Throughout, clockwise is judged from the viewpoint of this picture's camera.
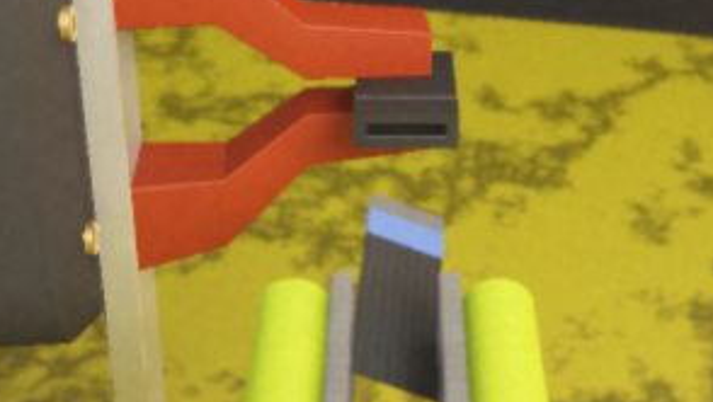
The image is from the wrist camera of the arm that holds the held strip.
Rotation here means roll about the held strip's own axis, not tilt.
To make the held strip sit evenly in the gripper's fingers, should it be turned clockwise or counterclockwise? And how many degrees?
Counterclockwise, 21°
